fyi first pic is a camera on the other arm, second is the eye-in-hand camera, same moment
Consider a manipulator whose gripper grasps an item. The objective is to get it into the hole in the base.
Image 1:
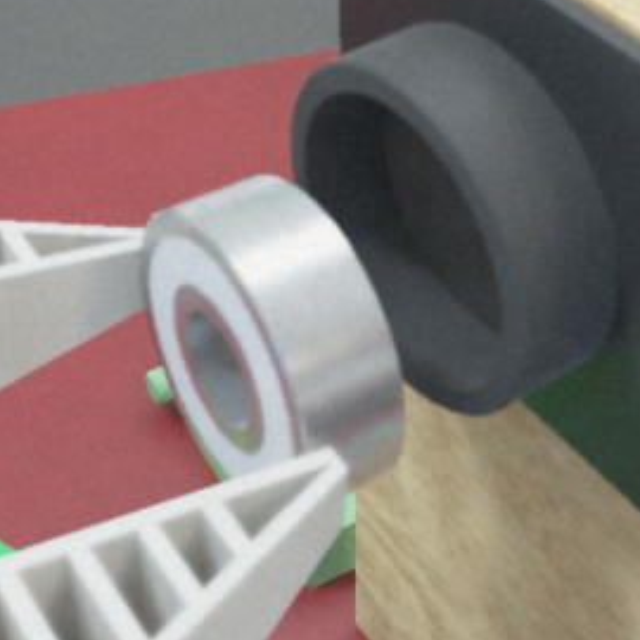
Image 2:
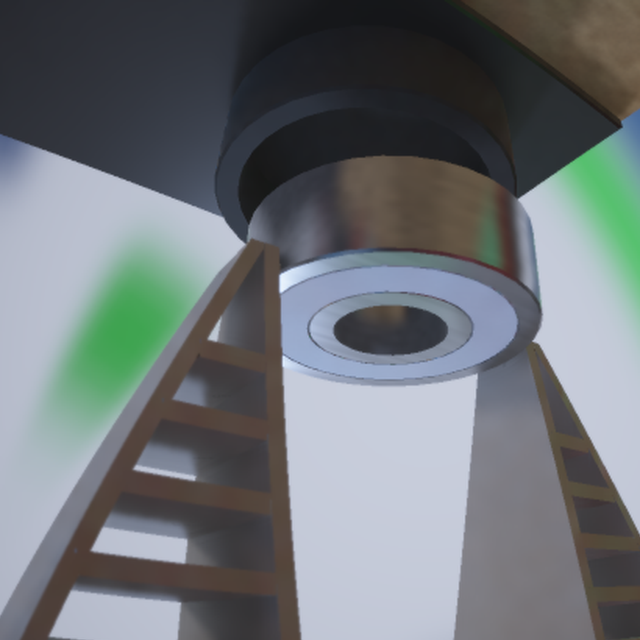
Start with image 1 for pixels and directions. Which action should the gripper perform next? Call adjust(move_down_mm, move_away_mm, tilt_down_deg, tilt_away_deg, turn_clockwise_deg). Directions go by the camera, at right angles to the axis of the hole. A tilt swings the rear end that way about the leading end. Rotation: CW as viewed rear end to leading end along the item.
adjust(-4.0, -4.6, 4, 1, 0)
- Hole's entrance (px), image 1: (396, 244)
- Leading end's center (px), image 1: (310, 329)
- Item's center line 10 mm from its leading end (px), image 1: (231, 364)
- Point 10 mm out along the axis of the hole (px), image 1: (322, 281)
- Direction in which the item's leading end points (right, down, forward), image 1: [0.82, -0.33, 0.46]
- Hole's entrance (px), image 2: (365, 201)
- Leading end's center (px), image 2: (390, 247)
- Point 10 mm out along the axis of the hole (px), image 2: (363, 259)
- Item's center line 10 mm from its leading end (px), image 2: (390, 318)
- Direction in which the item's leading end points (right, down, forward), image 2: [-0.02, -0.93, 0.38]
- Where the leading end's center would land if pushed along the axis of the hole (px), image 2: (390, 178)
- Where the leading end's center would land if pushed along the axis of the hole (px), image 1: (396, 284)
